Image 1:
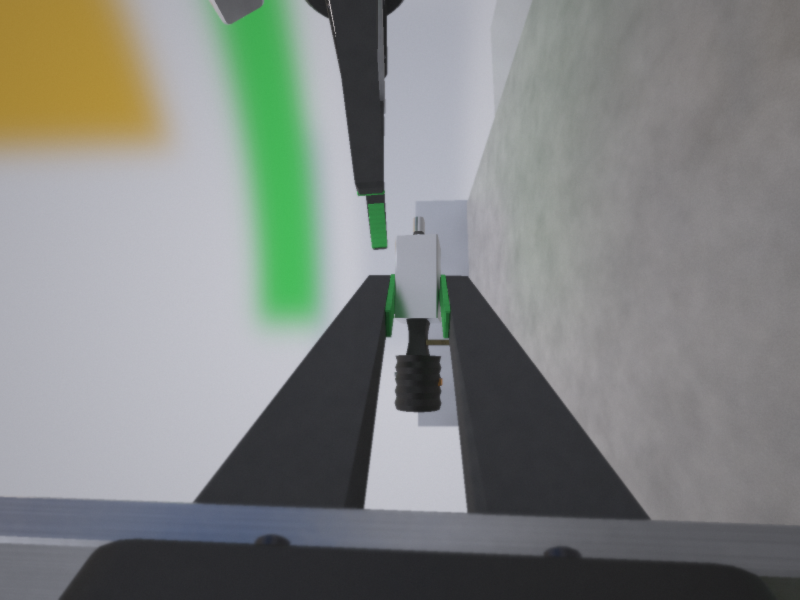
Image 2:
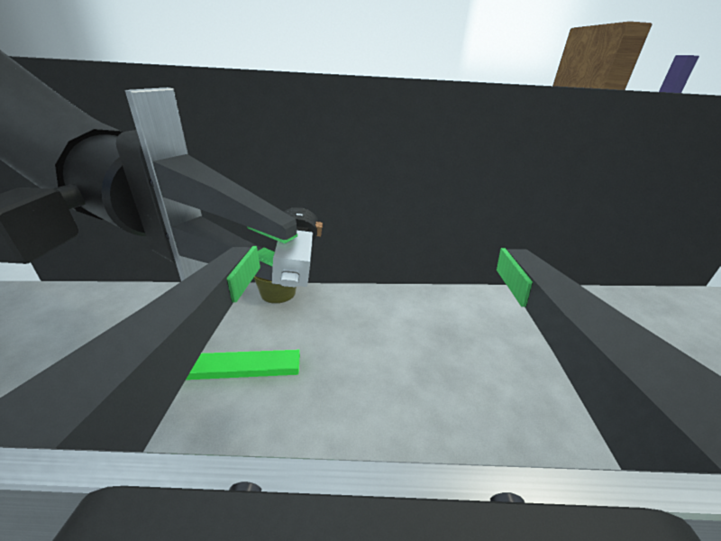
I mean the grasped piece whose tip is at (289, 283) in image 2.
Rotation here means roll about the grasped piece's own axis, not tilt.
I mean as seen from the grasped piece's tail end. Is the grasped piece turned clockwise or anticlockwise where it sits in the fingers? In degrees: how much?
Anticlockwise, 8 degrees
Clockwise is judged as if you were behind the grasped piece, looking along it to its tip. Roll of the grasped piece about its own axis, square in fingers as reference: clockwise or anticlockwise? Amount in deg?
Anticlockwise, 8 degrees
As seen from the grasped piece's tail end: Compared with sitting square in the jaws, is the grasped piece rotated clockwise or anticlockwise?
Anticlockwise
